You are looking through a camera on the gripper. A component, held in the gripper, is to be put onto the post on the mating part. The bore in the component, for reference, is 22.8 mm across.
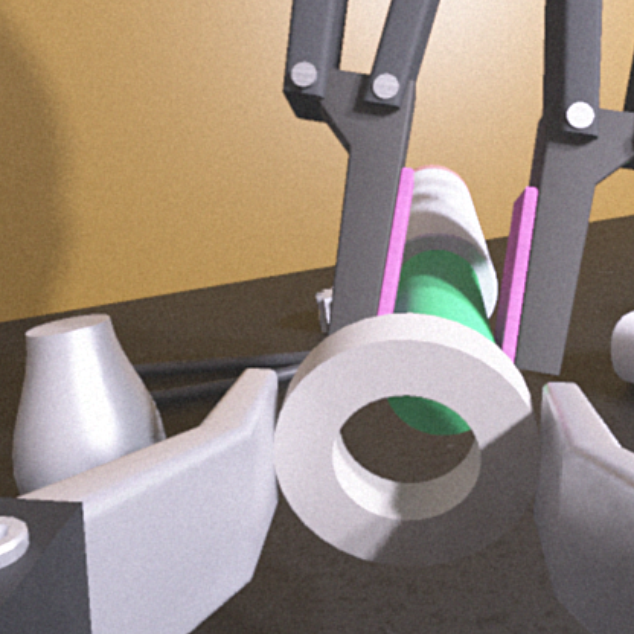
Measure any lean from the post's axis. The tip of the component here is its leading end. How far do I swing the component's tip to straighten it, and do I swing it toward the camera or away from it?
5.1°, away from the camera
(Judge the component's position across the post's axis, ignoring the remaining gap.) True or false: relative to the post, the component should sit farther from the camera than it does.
False
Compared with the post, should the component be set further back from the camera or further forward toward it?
Further forward
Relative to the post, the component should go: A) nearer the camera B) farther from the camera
A
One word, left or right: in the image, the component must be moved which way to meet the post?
right
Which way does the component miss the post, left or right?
left
